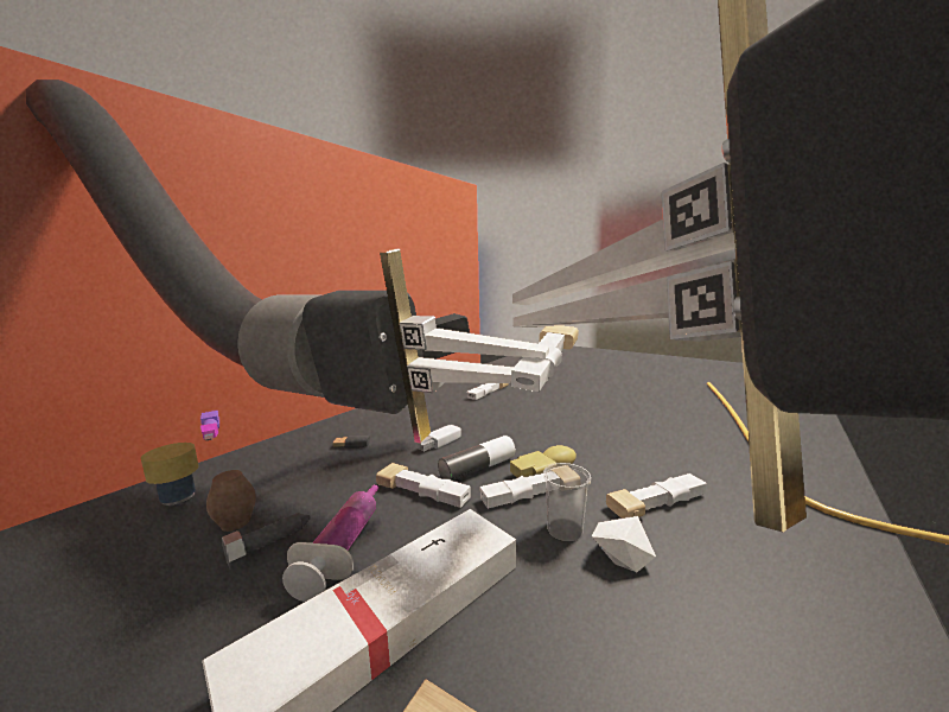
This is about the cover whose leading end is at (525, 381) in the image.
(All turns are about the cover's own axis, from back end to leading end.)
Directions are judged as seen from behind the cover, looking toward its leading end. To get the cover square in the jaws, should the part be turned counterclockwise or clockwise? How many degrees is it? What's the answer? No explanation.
5 degrees clockwise
